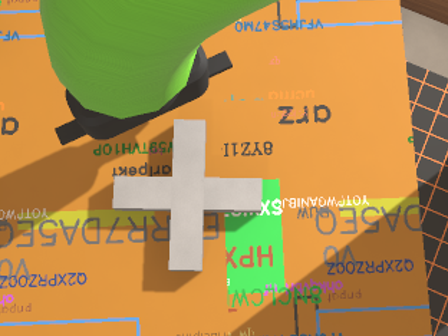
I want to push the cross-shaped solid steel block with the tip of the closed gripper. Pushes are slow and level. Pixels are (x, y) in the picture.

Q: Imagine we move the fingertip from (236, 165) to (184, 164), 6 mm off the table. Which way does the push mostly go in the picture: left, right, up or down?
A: left

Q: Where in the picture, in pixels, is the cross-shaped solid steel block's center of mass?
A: (188, 194)

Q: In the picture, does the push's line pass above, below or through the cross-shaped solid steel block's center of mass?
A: Above it

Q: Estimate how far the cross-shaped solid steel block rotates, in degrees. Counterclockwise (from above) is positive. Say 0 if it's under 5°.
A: 21
